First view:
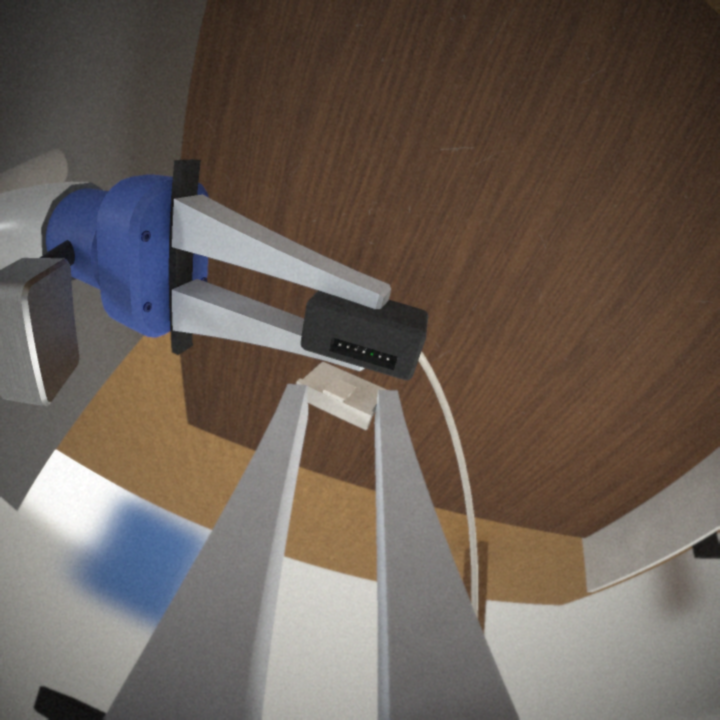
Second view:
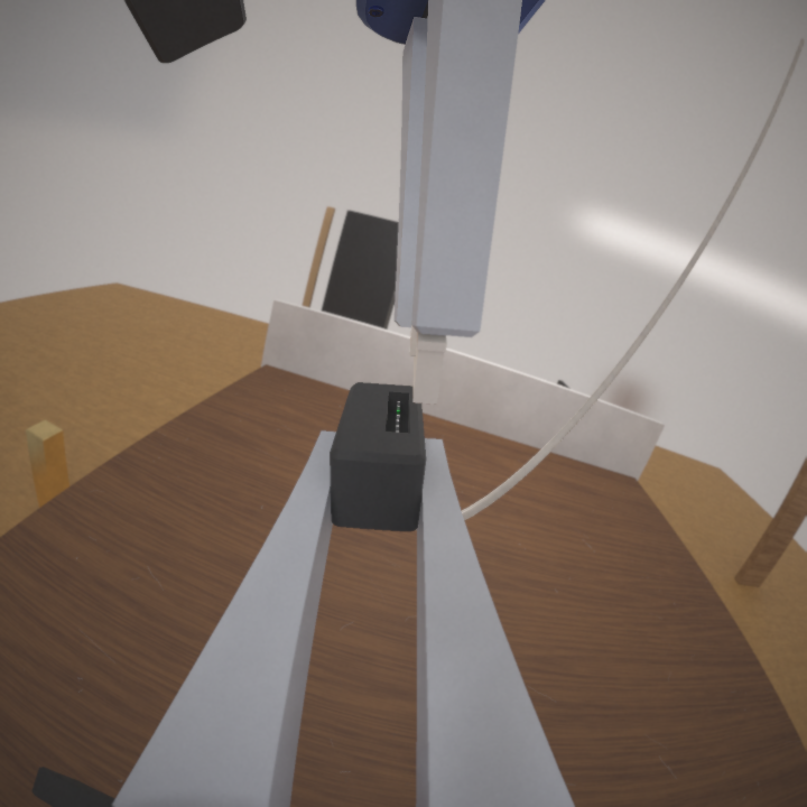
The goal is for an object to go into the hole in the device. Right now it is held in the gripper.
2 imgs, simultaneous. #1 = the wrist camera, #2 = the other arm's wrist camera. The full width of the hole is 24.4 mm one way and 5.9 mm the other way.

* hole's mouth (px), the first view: (362, 353)
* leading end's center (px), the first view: (352, 381)
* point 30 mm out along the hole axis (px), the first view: (342, 402)
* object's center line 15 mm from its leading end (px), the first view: (332, 403)
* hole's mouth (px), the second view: (398, 410)
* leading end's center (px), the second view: (424, 376)
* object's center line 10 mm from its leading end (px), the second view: (428, 341)
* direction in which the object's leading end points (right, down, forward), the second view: [-0.07, 0.81, 0.58]
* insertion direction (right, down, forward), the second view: [-0.07, 0.91, 0.41]
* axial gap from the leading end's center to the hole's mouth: 9.9 mm
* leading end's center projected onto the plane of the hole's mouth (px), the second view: (420, 412)
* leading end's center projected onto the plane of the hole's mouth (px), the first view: (358, 366)
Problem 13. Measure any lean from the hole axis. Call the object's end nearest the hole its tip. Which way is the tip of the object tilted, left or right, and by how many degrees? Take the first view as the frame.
Right, 11 degrees
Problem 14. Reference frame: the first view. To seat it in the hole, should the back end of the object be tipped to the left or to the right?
right
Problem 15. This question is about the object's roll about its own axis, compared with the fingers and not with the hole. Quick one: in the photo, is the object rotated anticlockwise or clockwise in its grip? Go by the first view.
It's rotated clockwise in its grip.
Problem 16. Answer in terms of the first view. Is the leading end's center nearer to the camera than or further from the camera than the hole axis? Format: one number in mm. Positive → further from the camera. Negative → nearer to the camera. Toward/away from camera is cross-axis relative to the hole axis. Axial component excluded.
5.8
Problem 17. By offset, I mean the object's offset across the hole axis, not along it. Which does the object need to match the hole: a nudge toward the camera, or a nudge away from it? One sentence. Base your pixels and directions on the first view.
It needs a nudge toward the camera.
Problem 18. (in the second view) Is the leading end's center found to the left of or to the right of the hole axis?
right
